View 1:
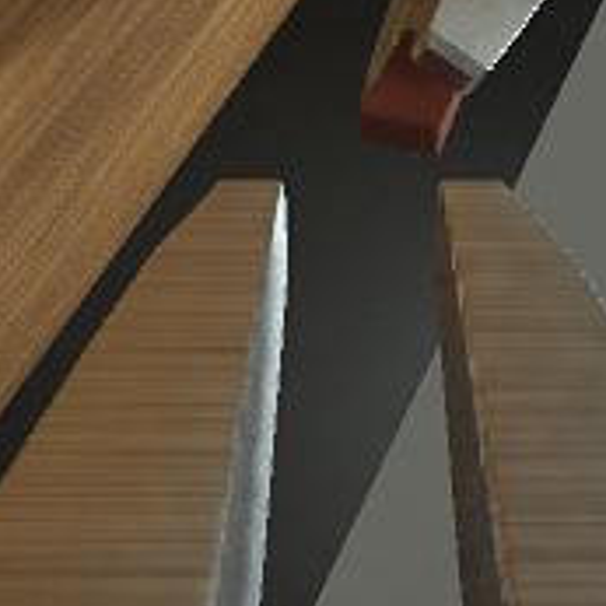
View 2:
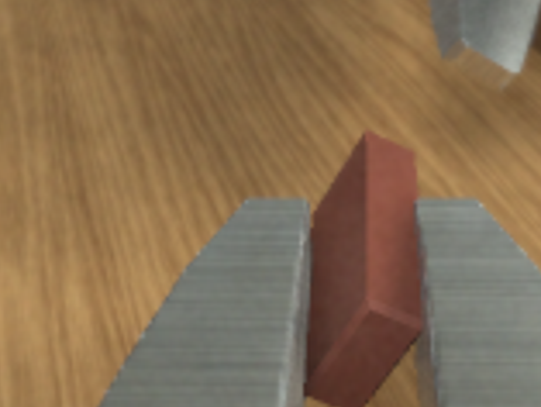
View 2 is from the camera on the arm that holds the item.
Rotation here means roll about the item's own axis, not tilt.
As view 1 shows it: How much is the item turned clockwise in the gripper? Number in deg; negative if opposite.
-28.4
